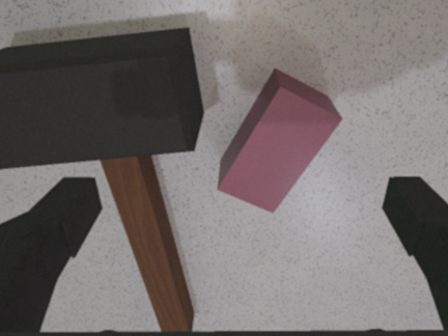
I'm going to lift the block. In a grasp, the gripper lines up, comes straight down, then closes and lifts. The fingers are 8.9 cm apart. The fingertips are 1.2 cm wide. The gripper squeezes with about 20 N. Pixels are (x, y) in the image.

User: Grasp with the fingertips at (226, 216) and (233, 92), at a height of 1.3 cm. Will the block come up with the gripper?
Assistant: No
